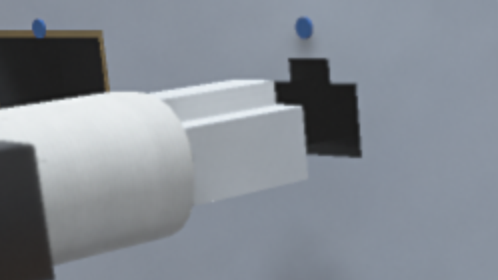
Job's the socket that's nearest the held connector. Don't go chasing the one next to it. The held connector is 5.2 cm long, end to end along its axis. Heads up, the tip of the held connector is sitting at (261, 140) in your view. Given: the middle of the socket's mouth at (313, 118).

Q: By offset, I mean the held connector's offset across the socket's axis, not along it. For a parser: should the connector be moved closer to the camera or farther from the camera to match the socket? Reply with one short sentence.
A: It should be moved closer to the camera.
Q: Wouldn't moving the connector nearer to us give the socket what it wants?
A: Yes
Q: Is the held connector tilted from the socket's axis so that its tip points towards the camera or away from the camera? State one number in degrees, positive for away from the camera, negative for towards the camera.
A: 2
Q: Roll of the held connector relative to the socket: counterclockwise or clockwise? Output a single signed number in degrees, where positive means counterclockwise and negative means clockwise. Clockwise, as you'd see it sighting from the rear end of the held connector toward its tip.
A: 0
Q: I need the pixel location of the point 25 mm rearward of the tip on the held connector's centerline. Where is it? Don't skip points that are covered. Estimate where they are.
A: (51, 182)
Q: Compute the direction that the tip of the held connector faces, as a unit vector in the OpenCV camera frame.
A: [0.61, -0.31, 0.73]
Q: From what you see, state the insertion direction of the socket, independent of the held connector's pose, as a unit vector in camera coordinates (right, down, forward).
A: [0.63, -0.31, 0.71]
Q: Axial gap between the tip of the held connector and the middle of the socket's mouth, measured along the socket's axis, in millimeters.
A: 6.5 mm
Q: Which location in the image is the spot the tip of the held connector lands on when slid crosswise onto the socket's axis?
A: (265, 128)
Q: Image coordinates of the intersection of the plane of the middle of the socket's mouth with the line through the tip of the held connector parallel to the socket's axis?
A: (308, 130)
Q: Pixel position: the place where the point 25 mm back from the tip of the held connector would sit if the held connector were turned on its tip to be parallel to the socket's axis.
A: (46, 184)
